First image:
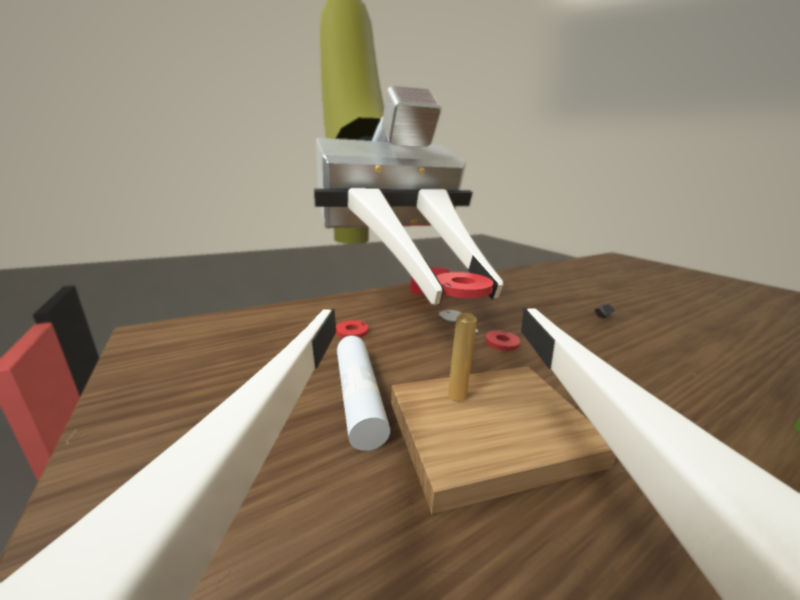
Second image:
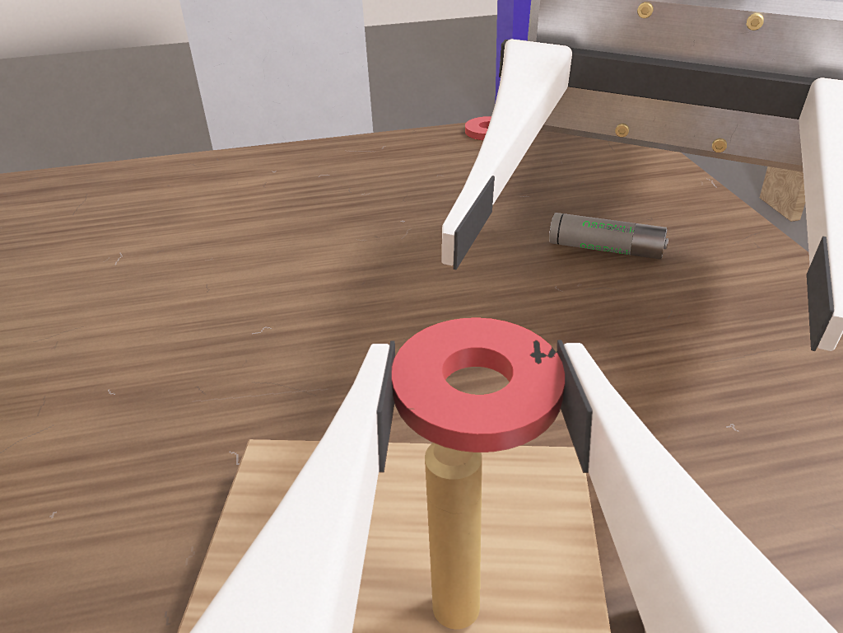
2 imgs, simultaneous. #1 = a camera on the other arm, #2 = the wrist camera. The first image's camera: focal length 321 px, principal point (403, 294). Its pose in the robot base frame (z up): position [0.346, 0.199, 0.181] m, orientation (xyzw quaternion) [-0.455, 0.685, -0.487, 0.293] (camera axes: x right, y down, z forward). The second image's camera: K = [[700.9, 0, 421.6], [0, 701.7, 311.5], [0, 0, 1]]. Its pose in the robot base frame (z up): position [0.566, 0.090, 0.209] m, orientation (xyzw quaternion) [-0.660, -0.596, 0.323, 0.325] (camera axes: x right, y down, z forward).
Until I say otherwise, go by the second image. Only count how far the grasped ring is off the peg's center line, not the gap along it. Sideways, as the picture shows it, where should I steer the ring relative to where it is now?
Further left
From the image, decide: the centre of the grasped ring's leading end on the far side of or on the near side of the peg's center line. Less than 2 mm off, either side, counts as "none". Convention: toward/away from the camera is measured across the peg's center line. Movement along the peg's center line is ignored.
none
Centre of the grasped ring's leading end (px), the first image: (462, 288)
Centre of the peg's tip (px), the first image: (467, 315)
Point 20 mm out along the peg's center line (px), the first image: (471, 280)
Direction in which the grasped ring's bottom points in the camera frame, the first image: [-0.02, 0.94, 0.34]
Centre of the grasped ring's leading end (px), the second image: (477, 389)
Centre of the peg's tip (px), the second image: (453, 450)
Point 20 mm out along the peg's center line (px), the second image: (451, 369)
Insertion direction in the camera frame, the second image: [0.04, 0.81, 0.58]
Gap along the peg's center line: 15.6 mm
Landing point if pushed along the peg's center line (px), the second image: (476, 452)
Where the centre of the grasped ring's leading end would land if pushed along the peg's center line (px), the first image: (459, 316)
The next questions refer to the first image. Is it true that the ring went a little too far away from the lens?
No
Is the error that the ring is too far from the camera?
No
